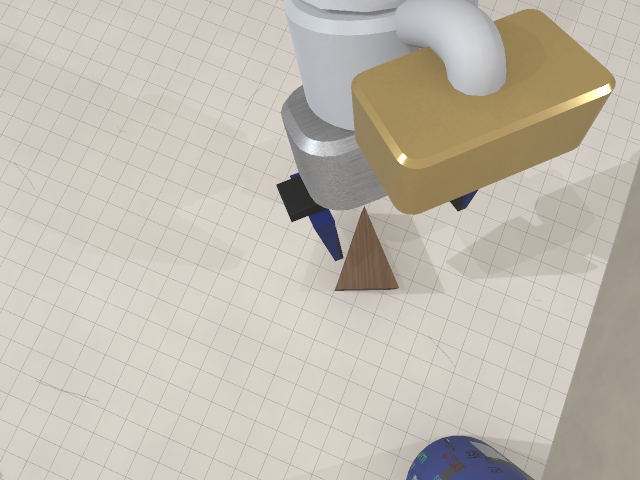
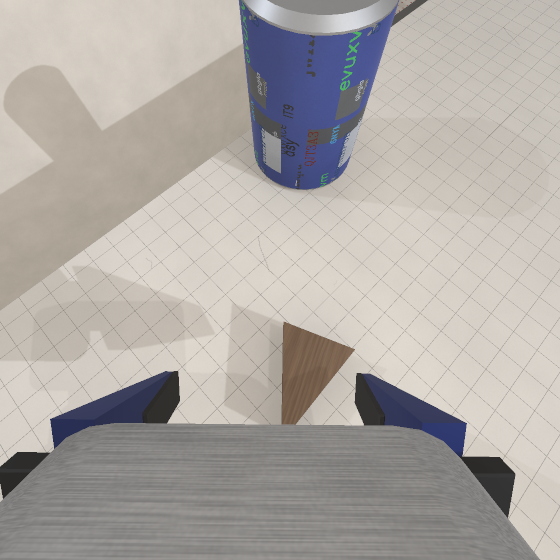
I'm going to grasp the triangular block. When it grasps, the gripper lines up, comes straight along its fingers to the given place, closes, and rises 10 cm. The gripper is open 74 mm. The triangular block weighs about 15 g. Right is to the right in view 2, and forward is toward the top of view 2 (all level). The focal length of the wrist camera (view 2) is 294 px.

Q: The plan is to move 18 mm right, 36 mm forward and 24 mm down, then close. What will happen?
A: The fingers miss it, and close on air.

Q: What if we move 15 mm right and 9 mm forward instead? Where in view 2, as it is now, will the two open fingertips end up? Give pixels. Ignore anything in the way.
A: (217, 362) and (388, 364)

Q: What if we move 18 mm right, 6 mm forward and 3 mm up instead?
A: (221, 371) and (398, 373)

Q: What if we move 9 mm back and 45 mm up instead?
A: (122, 420) and (399, 423)

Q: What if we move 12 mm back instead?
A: (176, 416) and (357, 418)
